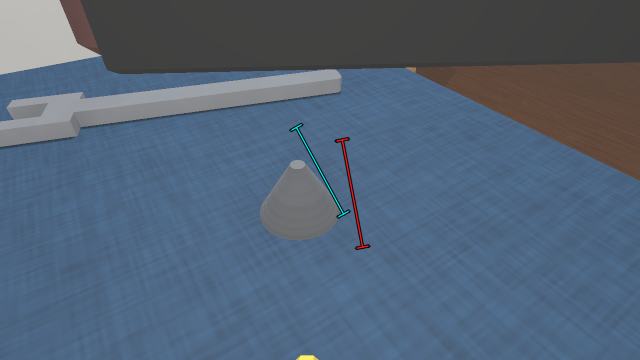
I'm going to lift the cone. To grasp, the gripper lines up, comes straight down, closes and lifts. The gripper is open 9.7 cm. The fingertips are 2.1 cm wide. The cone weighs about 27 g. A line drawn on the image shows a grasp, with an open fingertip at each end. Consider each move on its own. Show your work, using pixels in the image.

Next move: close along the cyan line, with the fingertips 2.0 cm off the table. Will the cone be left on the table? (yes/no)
Open fingertips: [296, 127] and [343, 214]
Way in: clear.
The fingers overlap it by 1.2 cm from their tips.
They meet a corner or a slope.
That's too steep for friction to hold.
Answer: yes

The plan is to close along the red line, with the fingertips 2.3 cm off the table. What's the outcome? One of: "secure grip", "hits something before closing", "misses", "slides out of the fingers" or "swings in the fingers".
Open fingertips: [342, 139] and [362, 247]
Way in: clear.
Between the pads: nothing. They close 0.9 cm to the side of it.
Answer: misses
